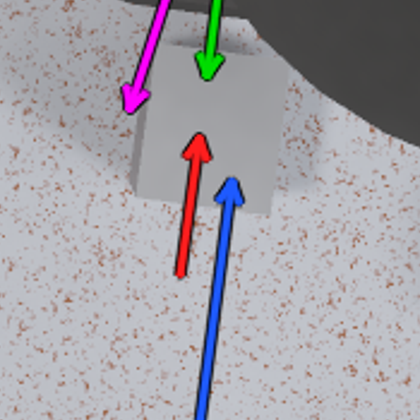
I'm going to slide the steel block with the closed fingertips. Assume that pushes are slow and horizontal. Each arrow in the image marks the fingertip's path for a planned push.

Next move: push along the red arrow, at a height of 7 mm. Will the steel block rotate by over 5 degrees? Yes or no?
No

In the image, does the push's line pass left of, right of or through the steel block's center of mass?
Through it

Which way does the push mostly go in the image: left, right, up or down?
up
